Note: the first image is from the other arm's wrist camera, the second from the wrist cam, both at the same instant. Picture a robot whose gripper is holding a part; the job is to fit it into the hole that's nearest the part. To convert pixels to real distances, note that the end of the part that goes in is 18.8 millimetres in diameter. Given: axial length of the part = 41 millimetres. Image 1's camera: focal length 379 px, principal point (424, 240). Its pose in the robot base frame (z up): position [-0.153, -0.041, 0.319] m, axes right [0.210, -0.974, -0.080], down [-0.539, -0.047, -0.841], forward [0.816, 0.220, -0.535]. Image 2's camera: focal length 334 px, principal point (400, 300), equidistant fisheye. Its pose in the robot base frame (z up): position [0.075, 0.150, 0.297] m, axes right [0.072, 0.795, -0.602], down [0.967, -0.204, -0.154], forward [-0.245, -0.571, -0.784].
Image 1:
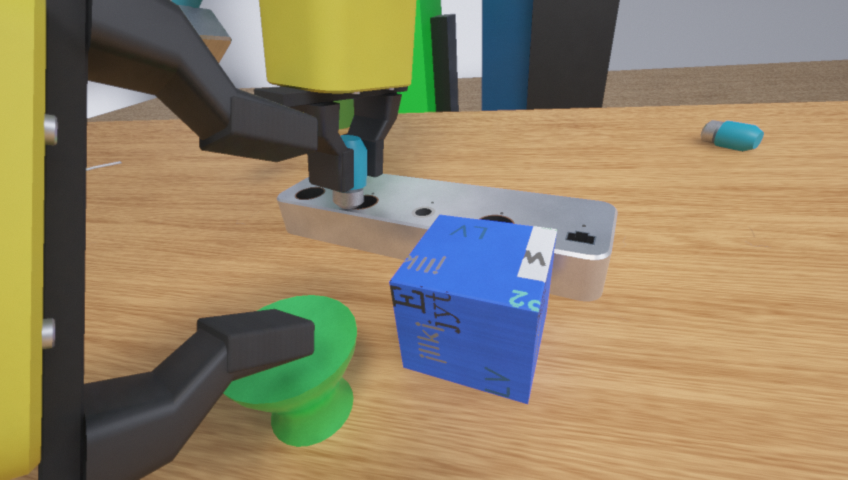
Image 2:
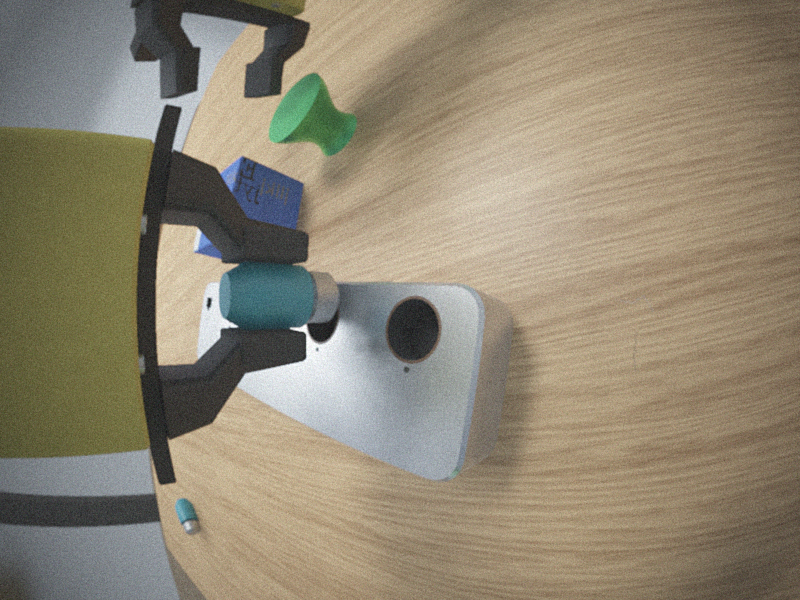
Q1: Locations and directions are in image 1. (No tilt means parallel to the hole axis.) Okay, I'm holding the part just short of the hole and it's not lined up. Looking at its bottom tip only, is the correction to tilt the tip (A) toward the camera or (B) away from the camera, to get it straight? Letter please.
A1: B

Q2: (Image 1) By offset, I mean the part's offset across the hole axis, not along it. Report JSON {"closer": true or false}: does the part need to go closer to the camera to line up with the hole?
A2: {"closer": false}

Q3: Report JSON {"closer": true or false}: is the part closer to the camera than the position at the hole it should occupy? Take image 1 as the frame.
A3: {"closer": true}

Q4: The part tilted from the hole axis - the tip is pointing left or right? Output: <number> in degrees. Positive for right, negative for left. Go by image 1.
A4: -10

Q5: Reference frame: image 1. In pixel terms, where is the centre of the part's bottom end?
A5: (348, 204)

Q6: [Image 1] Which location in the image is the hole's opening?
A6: (362, 201)

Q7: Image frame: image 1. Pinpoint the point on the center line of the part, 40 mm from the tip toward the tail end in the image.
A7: (347, 140)

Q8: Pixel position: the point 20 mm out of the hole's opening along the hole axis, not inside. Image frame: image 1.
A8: (357, 172)

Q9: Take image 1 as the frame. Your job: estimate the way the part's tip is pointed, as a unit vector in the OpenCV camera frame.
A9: [-0.08, 0.88, 0.46]

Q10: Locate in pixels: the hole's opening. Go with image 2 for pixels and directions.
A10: (321, 318)

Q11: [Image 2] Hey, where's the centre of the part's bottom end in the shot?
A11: (329, 297)

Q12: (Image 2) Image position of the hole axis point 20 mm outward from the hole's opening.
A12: (278, 311)

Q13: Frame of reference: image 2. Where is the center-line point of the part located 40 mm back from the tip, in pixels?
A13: (227, 295)

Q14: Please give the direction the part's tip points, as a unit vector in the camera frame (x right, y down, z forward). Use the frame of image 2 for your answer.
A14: [0.70, 0.01, 0.72]

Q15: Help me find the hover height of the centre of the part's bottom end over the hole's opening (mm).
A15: 1.4 mm

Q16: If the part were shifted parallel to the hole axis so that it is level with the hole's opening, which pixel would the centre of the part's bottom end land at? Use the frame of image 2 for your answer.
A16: (332, 297)

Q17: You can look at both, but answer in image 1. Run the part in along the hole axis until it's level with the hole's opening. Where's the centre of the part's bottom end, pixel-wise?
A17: (348, 206)

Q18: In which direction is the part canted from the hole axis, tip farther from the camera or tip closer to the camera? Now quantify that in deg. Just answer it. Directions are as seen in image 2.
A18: closer, 6°

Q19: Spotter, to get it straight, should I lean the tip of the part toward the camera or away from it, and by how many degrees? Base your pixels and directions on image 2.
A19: Away from the camera, 6°
